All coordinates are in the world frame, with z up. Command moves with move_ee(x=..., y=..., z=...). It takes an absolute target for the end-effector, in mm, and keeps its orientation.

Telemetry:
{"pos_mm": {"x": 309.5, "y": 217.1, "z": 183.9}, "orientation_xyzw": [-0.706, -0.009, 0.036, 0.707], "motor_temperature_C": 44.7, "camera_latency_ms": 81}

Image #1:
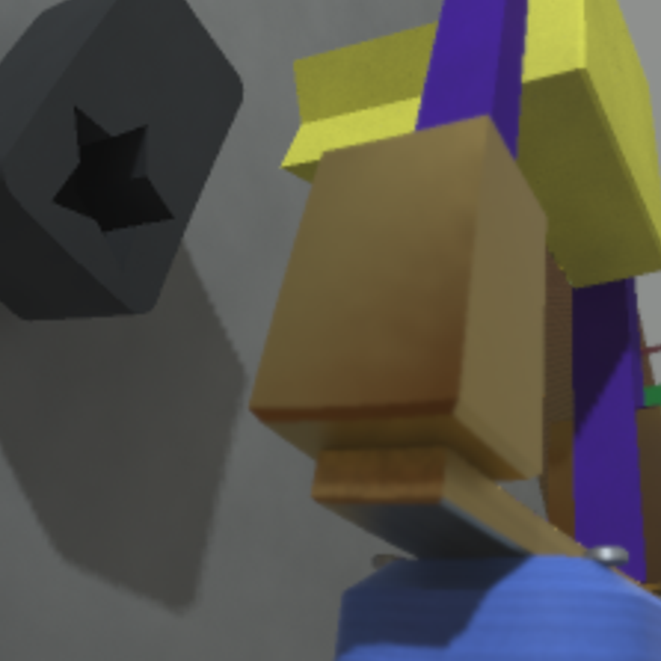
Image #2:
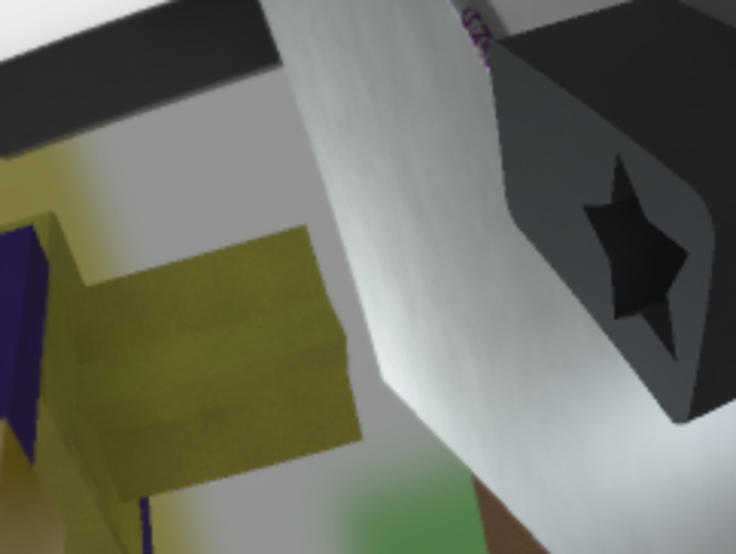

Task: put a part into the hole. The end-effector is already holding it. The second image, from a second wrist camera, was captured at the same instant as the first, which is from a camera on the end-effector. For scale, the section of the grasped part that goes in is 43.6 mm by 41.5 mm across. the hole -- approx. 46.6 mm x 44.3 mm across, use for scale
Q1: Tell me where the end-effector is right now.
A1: {"x": 309.5, "y": 217.1, "z": 183.9}
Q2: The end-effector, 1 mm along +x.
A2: move_ee(x=310.5, y=217.1, z=183.9)
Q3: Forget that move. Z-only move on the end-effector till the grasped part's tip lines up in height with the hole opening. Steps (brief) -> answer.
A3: Now at {"x": 309.5, "y": 217.1, "z": 183.9}
Move by {"x": 0.0, "y": 0.0, "z": -70.3}
x: 309.5 + 0.0 = 309.5
y: 217.1 + 0.0 = 217.1
z: 183.9 - 70.3 = 113.6
Answer: move_ee(x=309.5, y=217.1, z=113.6)
